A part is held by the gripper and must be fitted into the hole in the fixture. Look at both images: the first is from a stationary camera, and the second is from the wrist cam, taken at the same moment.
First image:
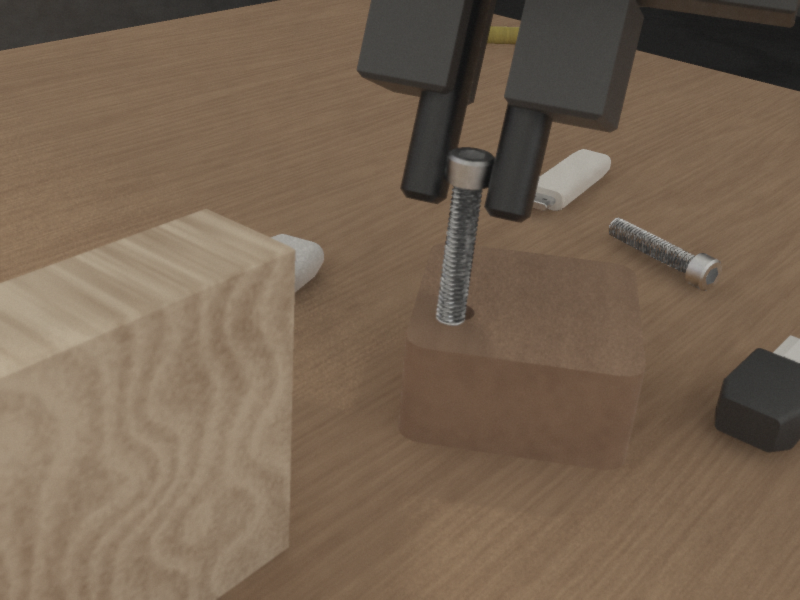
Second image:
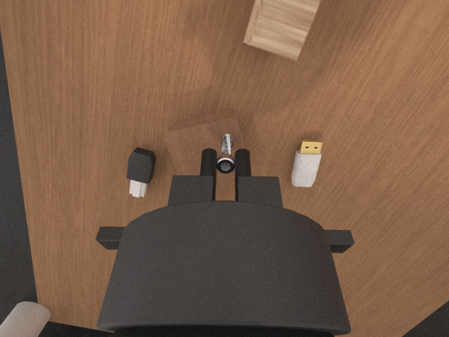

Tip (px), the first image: (450, 319)
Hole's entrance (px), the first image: (457, 311)
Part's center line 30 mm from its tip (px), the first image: (468, 181)
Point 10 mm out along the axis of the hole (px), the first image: (461, 268)
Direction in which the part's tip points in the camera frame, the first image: [-0.09, 0.88, 0.46]
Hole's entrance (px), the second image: (227, 144)
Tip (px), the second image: (227, 138)
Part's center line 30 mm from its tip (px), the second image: (225, 161)
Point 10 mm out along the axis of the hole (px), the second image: (227, 150)
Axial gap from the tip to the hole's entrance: 0.0002 m
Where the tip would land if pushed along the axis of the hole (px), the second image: (227, 137)
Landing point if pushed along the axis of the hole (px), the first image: (449, 320)
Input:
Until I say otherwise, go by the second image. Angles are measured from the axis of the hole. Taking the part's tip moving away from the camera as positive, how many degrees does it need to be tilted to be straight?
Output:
2°
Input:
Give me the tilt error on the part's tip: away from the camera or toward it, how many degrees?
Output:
Toward the camera, 2°
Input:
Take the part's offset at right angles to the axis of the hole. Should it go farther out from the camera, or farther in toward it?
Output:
Farther out from the camera, 4.2 mm.
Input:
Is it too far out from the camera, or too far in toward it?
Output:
Too far in toward the camera, 4.2 mm.
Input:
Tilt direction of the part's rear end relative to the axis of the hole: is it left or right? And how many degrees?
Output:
Left, 1 degree
